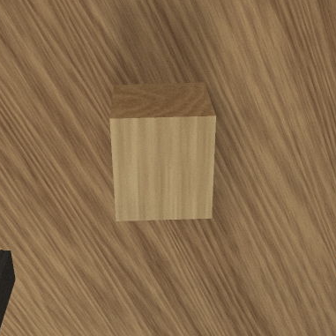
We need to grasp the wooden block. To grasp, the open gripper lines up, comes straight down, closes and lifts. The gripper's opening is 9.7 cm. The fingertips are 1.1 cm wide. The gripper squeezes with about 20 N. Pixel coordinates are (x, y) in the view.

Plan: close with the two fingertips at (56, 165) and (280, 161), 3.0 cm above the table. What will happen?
It's held firmly, and lifts cleanly.
